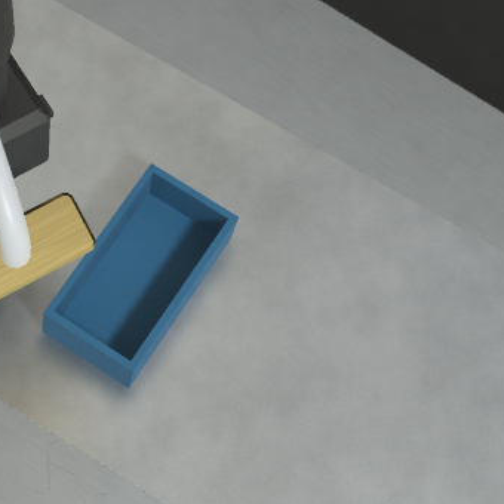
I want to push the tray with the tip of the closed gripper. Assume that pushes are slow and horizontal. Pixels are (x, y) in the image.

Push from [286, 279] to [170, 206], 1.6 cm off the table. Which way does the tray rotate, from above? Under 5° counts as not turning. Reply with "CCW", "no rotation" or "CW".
CCW
